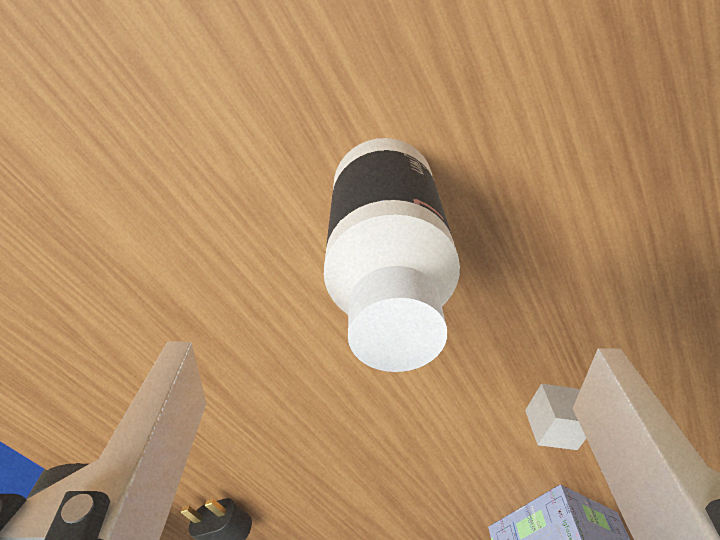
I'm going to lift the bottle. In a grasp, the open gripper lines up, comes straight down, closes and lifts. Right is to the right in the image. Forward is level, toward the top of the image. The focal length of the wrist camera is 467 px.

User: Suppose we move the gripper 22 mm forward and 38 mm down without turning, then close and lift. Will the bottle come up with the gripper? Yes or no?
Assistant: No
